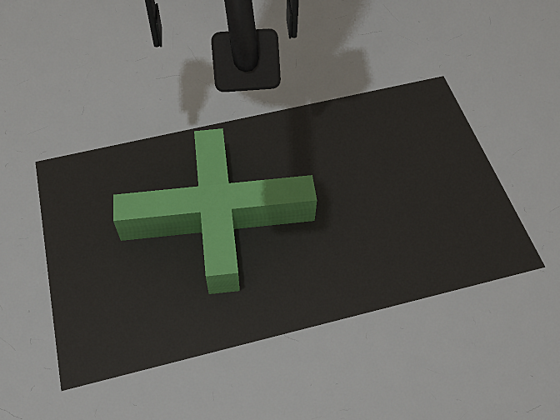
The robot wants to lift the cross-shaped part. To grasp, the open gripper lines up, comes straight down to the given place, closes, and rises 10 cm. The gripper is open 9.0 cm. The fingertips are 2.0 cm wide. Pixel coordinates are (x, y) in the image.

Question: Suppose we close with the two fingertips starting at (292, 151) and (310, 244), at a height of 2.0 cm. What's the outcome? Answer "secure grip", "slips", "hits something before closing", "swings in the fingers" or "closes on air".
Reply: secure grip
